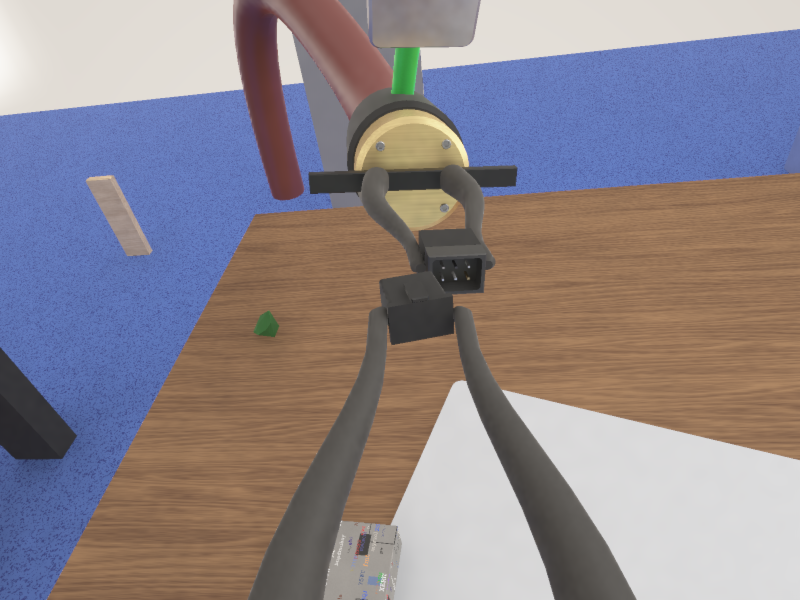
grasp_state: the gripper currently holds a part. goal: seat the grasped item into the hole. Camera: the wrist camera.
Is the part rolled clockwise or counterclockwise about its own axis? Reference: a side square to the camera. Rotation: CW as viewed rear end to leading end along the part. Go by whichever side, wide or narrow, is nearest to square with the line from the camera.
Clockwise
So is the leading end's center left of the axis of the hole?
Yes
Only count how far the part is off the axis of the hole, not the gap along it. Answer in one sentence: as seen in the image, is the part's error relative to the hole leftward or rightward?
Its error is leftward.
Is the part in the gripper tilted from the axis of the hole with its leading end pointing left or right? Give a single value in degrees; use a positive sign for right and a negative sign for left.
-6.5
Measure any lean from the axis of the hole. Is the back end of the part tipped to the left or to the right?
right
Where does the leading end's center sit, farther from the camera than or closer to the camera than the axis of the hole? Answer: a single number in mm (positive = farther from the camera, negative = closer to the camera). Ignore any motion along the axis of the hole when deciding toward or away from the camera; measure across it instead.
-10
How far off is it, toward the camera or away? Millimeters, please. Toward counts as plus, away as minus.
+10 mm
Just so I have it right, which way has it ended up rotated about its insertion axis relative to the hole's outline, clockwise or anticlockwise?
Anticlockwise
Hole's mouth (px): (456, 275)
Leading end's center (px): (406, 291)
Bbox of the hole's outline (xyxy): [431, 257, 482, 292]
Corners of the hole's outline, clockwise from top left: (432, 260), (482, 257), (480, 289), (431, 292)
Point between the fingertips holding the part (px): (420, 311)
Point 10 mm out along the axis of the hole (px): (463, 289)
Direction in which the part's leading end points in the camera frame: [-0.21, -0.46, 0.86]
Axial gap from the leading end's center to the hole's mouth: 18 mm
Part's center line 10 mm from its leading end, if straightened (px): (410, 308)
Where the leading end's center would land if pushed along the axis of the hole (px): (400, 266)
